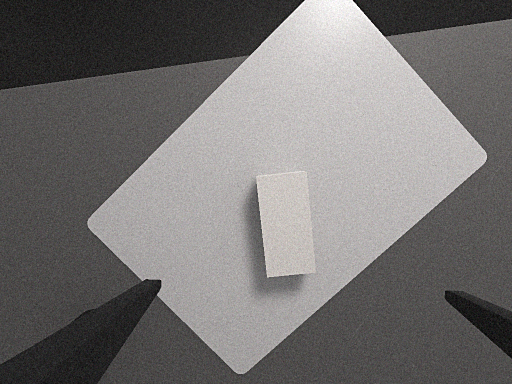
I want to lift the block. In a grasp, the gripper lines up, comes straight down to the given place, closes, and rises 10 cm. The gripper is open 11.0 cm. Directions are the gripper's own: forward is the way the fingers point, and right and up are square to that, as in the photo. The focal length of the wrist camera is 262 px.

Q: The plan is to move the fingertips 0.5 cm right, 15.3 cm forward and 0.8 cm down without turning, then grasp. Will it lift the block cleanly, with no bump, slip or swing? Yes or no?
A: Yes
